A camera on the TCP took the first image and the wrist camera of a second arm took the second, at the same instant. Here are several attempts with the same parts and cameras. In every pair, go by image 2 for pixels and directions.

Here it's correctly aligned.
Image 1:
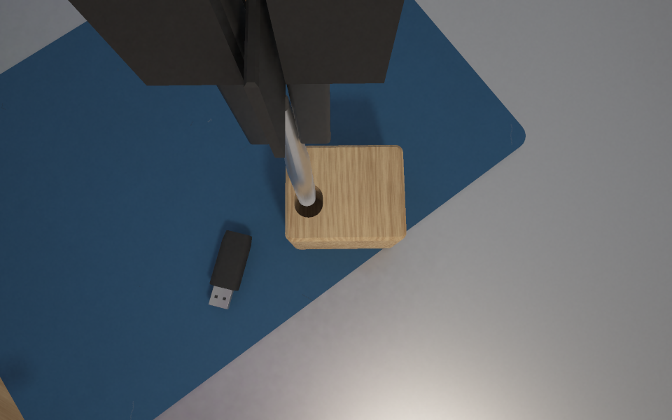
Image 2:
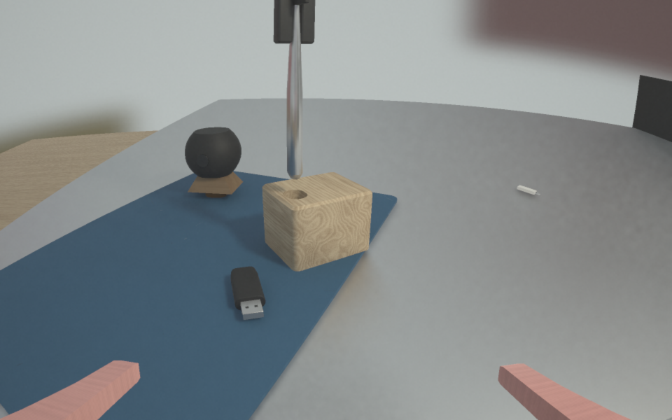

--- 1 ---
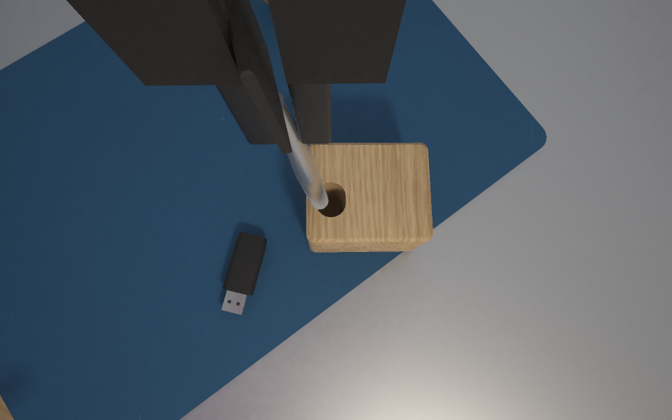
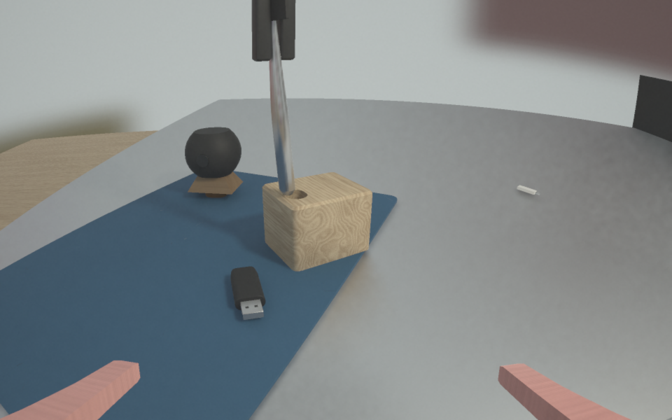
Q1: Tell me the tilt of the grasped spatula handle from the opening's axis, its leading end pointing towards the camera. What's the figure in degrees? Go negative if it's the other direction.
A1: -3

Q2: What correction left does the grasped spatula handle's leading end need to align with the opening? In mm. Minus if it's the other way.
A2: -5

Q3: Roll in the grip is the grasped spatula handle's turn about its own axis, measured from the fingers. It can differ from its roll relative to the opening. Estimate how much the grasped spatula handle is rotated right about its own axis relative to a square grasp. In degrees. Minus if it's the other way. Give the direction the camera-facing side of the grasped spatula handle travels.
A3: 13

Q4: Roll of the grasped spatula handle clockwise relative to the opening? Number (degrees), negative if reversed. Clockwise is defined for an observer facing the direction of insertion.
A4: -13

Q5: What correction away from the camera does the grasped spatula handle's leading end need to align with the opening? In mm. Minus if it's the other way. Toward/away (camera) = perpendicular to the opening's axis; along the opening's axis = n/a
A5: 3

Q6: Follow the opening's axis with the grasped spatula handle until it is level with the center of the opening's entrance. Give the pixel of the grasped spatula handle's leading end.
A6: (287, 195)

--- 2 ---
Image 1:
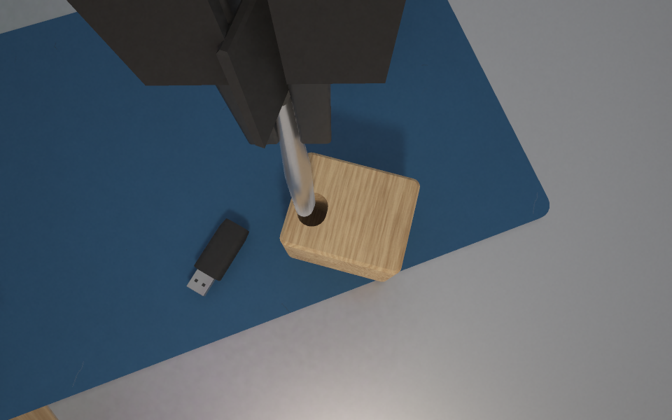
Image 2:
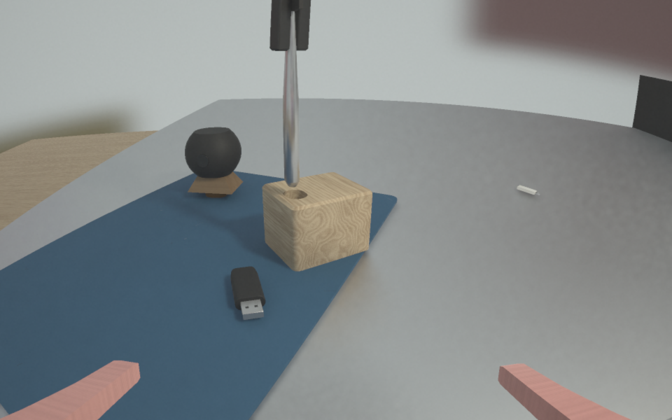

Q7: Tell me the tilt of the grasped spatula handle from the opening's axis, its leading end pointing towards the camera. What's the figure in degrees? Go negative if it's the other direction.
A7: 0

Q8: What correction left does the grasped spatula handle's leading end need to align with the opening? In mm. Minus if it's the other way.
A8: -2

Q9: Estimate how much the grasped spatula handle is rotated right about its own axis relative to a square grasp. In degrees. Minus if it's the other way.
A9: -20

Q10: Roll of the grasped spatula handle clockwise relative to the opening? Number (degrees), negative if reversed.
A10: 4

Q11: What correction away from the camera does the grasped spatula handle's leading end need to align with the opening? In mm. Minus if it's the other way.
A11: 3

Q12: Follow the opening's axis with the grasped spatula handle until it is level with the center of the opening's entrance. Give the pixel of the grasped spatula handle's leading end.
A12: (292, 195)

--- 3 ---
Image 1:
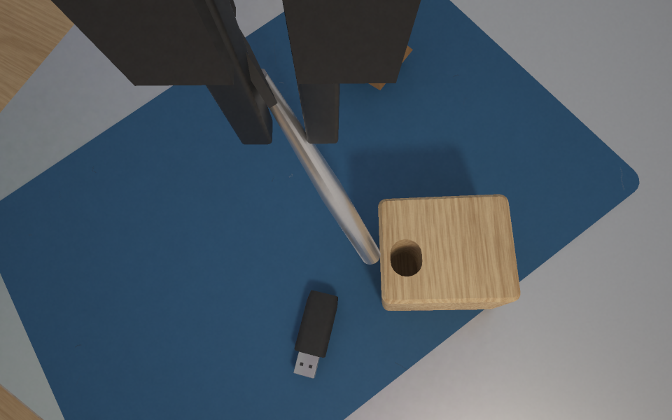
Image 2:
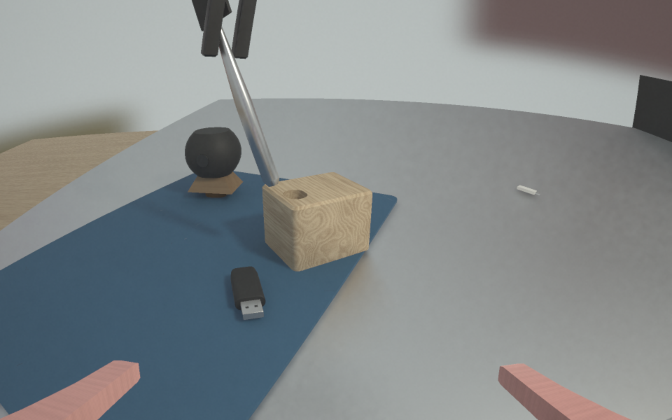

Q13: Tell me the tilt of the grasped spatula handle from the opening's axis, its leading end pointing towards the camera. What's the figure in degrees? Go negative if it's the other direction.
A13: 8

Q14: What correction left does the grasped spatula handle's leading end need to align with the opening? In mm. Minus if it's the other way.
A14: -15

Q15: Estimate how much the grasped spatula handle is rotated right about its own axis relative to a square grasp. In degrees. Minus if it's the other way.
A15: 21

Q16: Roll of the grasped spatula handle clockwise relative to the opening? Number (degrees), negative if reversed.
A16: -25

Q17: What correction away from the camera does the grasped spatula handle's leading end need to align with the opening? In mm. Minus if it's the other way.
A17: 8

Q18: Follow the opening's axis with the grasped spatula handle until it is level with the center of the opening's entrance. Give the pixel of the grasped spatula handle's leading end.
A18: (273, 199)

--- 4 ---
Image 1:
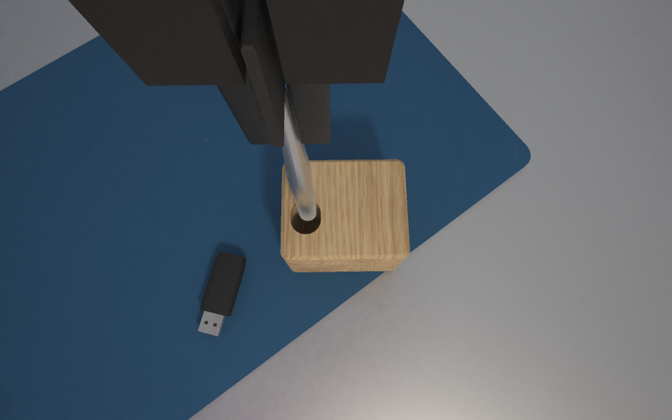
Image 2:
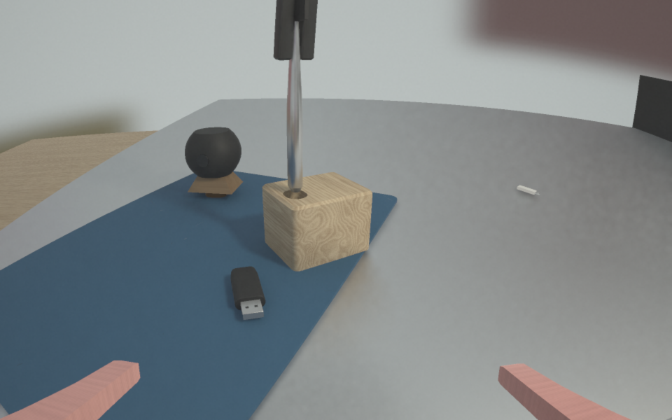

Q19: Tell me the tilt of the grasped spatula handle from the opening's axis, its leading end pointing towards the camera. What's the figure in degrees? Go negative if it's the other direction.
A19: 0

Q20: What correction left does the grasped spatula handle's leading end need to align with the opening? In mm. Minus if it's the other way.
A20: 0

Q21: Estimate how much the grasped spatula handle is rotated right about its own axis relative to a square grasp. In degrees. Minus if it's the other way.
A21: 0

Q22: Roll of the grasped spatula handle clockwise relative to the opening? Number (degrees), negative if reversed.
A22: 0

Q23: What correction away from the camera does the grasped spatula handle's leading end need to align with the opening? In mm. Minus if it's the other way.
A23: -3

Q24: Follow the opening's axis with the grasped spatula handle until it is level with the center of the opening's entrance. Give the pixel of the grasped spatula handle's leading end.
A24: (295, 192)
